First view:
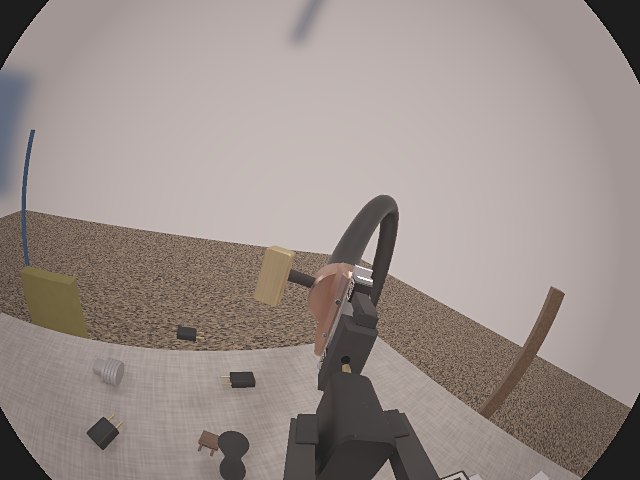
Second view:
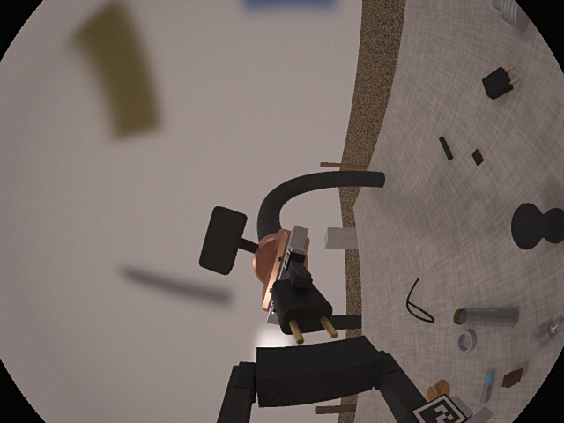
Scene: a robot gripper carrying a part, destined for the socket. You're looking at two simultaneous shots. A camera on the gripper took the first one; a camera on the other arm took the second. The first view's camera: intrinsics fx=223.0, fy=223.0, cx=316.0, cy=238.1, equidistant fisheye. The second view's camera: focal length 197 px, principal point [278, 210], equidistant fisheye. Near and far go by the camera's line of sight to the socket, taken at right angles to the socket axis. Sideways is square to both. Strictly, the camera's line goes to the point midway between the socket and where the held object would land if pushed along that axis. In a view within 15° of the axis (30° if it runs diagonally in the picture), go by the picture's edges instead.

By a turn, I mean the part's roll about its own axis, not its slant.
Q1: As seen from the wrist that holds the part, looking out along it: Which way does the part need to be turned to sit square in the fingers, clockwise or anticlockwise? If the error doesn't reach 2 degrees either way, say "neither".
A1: Anticlockwise
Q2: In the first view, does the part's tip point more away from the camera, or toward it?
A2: Away
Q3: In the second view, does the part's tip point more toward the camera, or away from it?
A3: Toward
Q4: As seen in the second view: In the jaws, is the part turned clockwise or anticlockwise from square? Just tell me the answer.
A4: Anticlockwise
